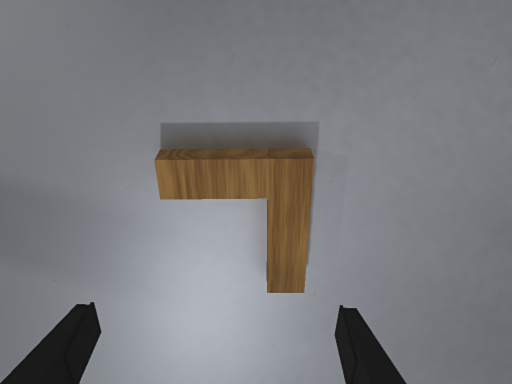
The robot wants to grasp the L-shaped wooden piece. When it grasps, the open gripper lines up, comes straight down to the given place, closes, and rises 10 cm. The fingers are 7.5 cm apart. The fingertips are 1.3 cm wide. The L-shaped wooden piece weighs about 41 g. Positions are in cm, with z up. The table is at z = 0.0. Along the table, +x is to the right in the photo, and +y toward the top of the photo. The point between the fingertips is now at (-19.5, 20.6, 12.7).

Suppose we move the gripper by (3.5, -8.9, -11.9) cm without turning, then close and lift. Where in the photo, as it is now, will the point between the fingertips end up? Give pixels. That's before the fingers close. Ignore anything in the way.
(287, 276)

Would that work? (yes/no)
yes
